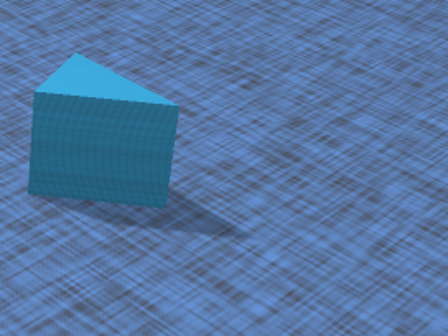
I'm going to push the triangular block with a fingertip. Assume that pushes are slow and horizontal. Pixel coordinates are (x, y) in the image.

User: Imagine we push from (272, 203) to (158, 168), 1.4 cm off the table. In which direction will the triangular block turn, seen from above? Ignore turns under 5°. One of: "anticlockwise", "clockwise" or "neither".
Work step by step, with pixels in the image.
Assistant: In the image, it goes mostly left.
The center of mass is at (91, 134). Projected to the push's height, it's at (89, 147).
The push's line passes through the center of mass.
Pushing left, through the center of mass, slides it with almost no turn.
Answer: neither
